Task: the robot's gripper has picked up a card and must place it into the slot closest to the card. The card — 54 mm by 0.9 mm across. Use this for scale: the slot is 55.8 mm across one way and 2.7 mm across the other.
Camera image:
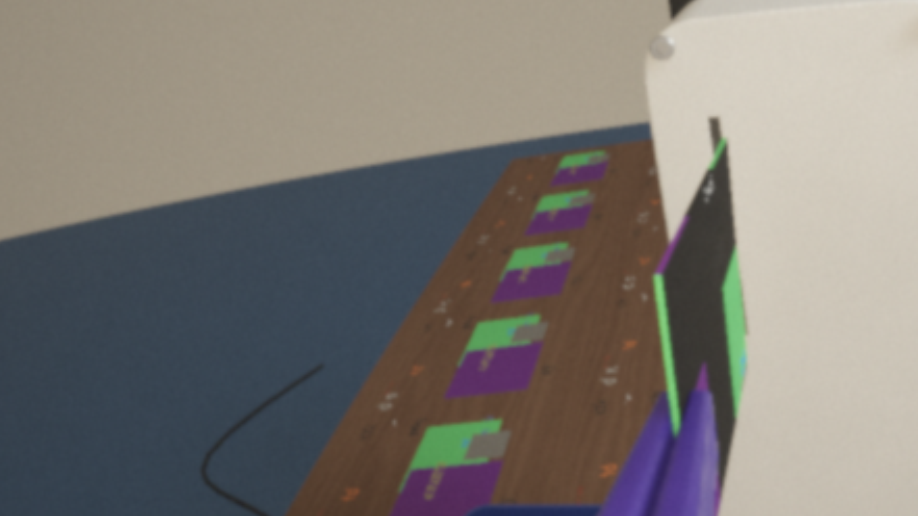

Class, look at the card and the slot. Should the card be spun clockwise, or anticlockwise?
anticlockwise

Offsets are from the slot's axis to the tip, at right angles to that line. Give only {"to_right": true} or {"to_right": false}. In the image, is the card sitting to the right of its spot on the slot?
{"to_right": true}

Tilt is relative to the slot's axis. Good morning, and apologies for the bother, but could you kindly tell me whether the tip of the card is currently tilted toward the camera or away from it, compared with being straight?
Away

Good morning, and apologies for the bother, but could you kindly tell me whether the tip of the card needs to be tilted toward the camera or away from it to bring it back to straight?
Toward

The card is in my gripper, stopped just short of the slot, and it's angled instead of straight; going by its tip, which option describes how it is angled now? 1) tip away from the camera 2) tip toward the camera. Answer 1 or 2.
1
